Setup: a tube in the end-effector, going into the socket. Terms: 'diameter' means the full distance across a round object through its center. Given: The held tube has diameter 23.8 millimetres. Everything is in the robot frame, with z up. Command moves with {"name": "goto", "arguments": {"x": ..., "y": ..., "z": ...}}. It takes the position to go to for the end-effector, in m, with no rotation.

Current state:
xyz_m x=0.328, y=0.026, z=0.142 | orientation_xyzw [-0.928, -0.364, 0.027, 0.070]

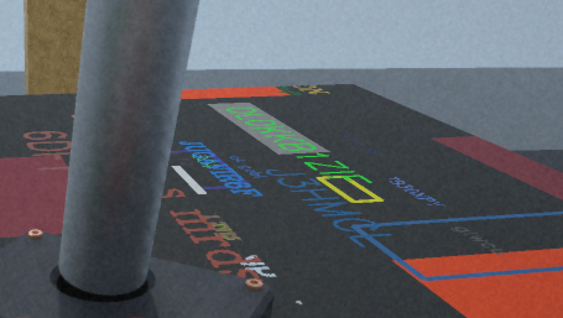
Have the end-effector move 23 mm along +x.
{"name": "goto", "arguments": {"x": 0.351, "y": 0.026, "z": 0.142}}
